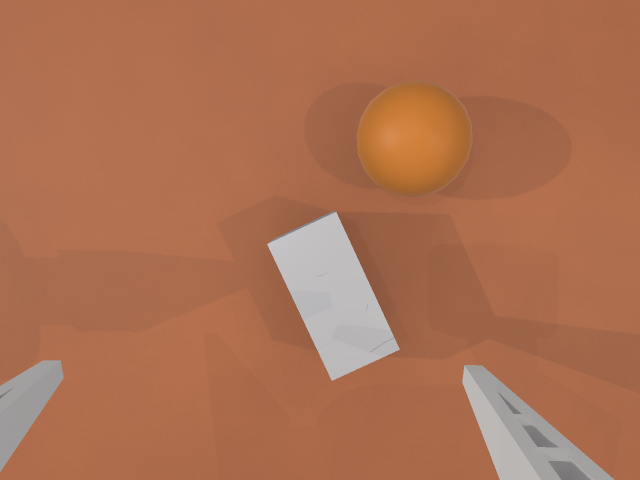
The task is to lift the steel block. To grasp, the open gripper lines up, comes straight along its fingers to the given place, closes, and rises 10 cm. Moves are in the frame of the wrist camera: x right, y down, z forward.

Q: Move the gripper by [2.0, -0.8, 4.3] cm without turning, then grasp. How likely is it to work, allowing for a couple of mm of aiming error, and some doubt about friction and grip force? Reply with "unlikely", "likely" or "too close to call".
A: too close to call
